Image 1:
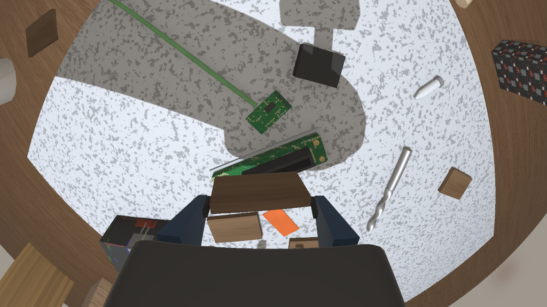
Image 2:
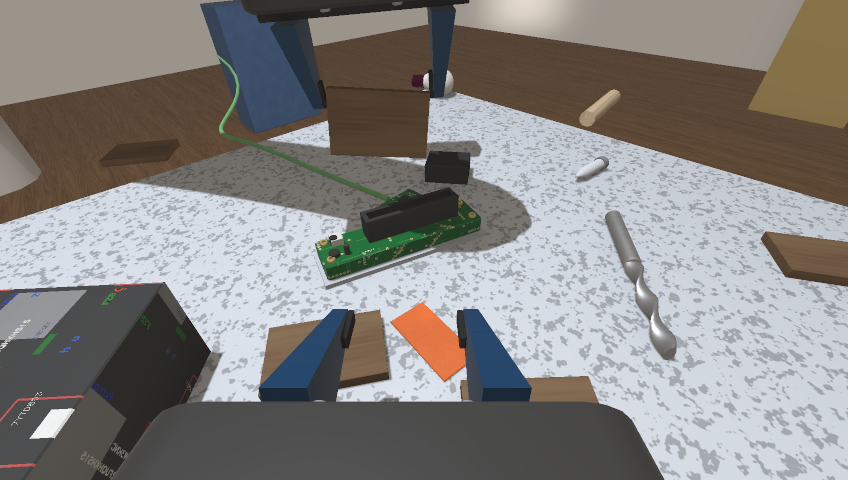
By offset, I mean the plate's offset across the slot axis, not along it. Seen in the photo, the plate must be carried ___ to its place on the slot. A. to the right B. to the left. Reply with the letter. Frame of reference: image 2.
A

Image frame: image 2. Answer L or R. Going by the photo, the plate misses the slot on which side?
L

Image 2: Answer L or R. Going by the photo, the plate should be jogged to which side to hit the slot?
R

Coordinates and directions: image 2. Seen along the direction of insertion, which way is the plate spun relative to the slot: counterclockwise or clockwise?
It's spun clockwise.

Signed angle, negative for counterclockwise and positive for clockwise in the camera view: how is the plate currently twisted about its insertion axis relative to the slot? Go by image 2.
22°

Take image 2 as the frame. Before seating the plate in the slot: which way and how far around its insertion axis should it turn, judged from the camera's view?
counterclockwise 22°

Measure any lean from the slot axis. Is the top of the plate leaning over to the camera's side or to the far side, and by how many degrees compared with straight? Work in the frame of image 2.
To the far side, 6 degrees.

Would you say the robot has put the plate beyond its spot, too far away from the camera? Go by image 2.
Yes

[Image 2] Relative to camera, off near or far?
Far

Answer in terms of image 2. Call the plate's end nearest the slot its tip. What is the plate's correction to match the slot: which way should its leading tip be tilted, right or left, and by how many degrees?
Right, 5 degrees

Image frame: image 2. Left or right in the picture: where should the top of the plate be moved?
Left

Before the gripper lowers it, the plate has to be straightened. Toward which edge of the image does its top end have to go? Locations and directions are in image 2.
Left
